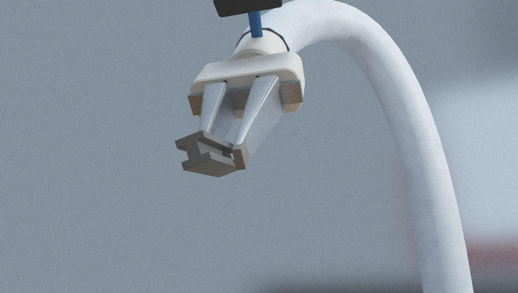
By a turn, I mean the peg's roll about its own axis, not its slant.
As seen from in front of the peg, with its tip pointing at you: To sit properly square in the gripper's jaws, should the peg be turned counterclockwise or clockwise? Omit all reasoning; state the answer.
clockwise
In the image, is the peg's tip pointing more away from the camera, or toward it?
toward
